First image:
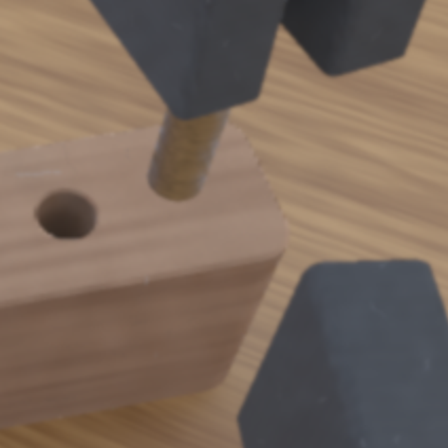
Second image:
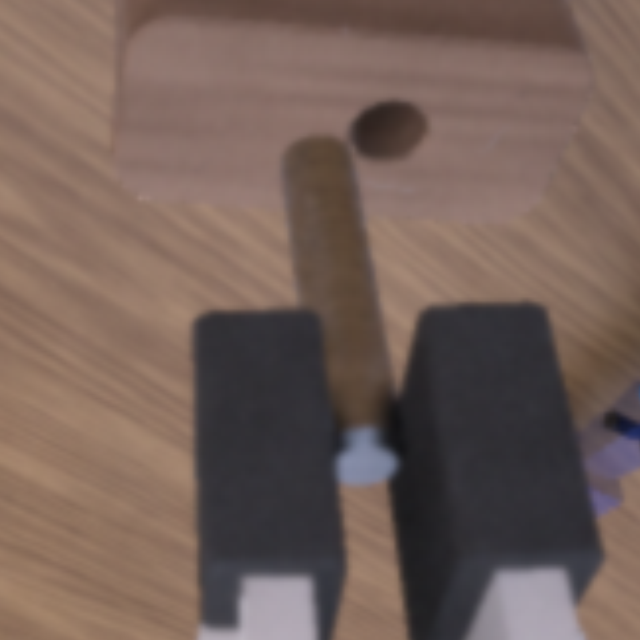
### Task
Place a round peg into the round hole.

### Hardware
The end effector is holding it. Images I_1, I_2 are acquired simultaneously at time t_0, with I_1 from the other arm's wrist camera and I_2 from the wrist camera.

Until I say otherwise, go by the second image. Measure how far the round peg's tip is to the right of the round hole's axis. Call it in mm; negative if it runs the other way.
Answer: -7.3

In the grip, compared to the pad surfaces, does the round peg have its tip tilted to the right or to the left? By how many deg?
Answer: 0°

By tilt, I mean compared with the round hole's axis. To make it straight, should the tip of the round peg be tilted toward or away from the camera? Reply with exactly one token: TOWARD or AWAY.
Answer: TOWARD

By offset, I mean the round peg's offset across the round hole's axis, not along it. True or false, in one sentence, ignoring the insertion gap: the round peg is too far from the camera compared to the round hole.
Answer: False, it is not too far from the camera.

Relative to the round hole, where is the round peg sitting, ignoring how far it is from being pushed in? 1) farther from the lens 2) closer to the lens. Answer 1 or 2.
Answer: 2
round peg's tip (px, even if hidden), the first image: [173, 183]
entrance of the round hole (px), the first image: [66, 214]
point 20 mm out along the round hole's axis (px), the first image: [87, 113]
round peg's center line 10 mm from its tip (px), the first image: [190, 131]
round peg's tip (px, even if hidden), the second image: [315, 156]
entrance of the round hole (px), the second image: [388, 133]
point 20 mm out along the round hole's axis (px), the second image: [415, 273]
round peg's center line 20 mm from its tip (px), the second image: [339, 312]
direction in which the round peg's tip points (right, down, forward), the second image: [-0.02, -0.75, 0.66]
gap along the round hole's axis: 11.9 mm
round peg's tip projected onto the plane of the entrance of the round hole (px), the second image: [304, 75]
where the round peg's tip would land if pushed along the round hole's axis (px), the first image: [156, 240]

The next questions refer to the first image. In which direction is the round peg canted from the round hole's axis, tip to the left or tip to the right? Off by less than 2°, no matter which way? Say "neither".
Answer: neither
